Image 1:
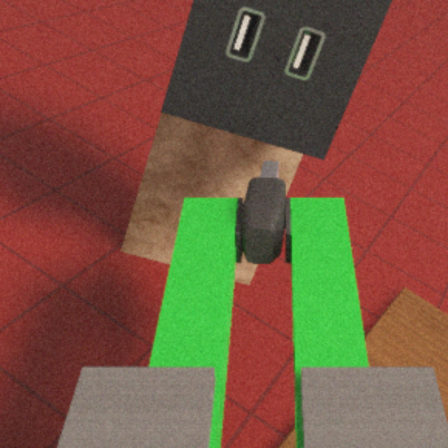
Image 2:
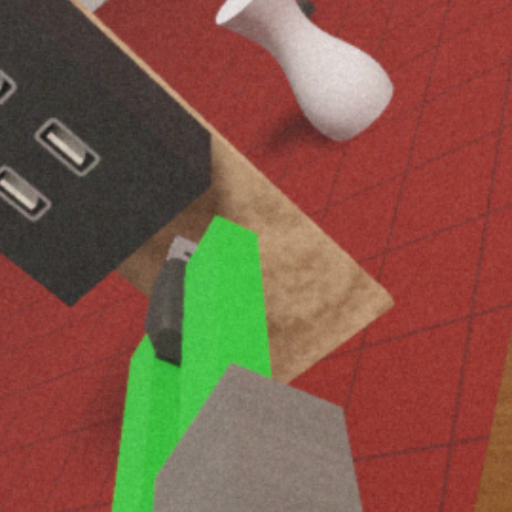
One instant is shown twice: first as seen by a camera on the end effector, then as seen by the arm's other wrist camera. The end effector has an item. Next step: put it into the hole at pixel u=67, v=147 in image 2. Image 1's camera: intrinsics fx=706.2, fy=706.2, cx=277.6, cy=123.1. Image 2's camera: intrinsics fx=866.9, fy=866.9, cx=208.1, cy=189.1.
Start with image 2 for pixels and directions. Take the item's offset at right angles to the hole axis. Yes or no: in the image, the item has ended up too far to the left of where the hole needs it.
No
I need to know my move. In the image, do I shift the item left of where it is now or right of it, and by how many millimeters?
Left of it, 32.4 mm
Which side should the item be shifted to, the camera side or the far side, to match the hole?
The camera side, 19.1 mm.
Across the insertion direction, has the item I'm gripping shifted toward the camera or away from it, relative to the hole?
It has shifted away from the camera.
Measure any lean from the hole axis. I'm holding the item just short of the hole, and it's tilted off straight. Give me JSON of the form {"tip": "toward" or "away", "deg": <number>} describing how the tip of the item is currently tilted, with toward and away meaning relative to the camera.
{"tip": "toward", "deg": 3}
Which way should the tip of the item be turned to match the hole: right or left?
Left
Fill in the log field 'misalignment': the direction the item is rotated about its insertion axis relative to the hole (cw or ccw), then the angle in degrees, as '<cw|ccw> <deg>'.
ccw 19
